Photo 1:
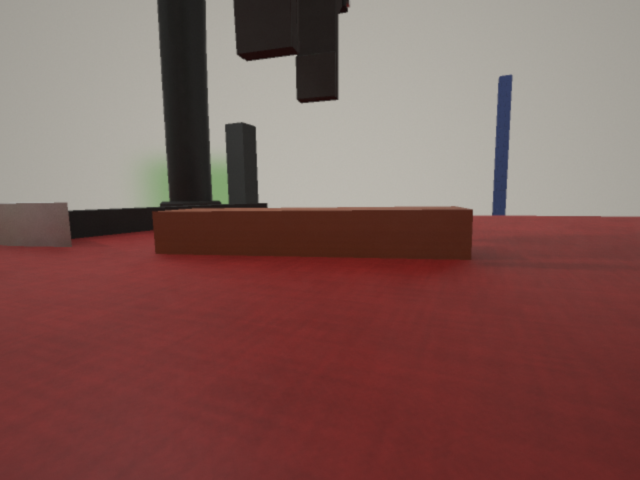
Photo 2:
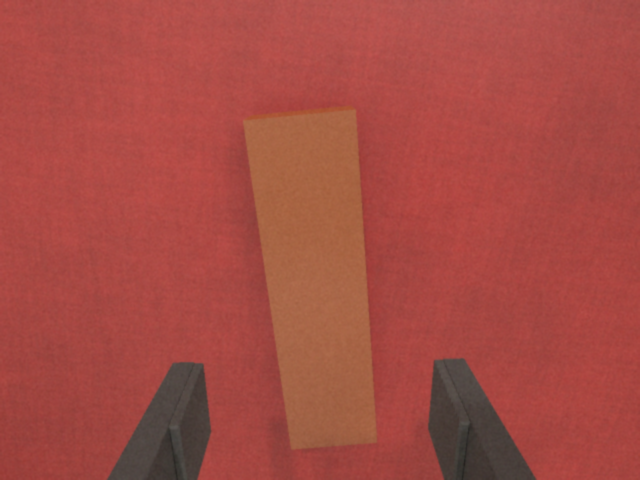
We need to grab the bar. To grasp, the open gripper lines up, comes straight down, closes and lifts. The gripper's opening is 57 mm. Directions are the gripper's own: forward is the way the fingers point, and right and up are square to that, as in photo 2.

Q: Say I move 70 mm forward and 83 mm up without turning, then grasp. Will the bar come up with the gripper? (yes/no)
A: no
